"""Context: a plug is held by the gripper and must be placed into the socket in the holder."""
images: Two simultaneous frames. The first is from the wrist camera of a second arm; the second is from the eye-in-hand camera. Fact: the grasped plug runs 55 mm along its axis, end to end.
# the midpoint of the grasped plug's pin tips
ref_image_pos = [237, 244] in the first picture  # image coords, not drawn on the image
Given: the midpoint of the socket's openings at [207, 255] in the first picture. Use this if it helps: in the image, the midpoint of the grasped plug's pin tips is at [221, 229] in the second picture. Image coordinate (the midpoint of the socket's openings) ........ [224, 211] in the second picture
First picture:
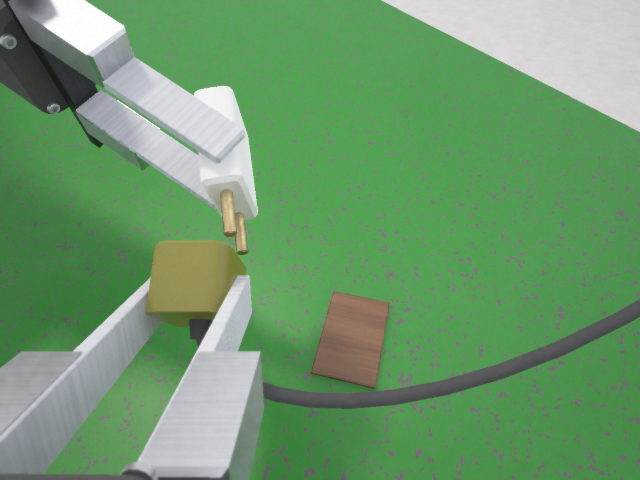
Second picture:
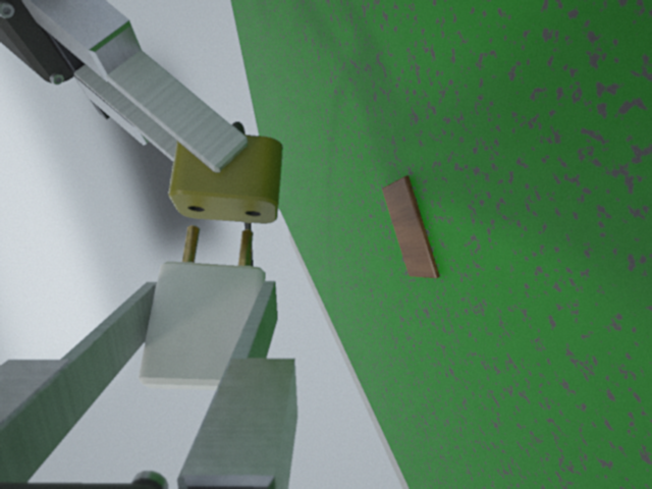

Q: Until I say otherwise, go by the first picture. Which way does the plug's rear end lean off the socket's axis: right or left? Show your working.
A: Tip at [237, 244]
30 mm back along its center line: [228, 169]
If it were straight, that would be at [242, 168]
The difference has a component of 13.4 px left
At about 2.77 px/mm, that's 13.4 / 2.77 = 4.8 mm
Its rear end leans asin(4.8 / 30) = 9° that way, so its tip points right
Answer: Left
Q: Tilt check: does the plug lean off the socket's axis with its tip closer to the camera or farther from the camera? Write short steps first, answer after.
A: Tip at [237, 244]
30 mm back along its center line: [228, 169]
If it were straight, that would be at [242, 168]
The difference has a component of 2.2 px farther from the camera
At about 1.31 px/mm, that's 2.2 / 1.31 = 1.7 mm
Its rear end leans asin(1.7 / 30) = 3° that way, so its tip points closer to the camera
Answer: Closer
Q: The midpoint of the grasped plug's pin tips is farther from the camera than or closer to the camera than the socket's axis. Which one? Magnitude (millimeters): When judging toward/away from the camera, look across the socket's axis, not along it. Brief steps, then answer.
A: The first picture: tip at [237, 244], socket at [207, 255]
The second picture: tip at [221, 229], socket at [224, 211]
Let g be the gap along the axis, d the offset away from the first picture's camera, and s the offset to the right in the first picture
s ≈ 9.7 mm
In the first picture it looks 4.6 mm out along the axis: 0.96 g - 0.29 d + 0.01 s = 4.6
In the second picture it looks -0.6 mm across the axis (right is positive): 0.92 d + 0.4 s = -0.6
Solving: g = 3.2 mm, d = -4.9 mm
Answer: Closer, 4.9 mm
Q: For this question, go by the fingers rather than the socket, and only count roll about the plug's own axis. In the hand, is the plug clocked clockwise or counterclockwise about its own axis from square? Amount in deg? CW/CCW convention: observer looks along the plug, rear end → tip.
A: Clockwise, 10°
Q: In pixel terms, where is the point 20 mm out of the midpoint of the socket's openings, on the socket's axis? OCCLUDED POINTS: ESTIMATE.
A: [212, 203]
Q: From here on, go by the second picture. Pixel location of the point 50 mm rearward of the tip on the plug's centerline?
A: [201, 372]
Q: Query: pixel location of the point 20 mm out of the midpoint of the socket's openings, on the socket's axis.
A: [218, 268]
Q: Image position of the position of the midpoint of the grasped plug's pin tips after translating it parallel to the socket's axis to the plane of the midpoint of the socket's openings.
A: [222, 220]
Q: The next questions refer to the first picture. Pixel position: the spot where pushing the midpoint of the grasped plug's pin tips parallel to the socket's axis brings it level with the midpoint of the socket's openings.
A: [236, 253]
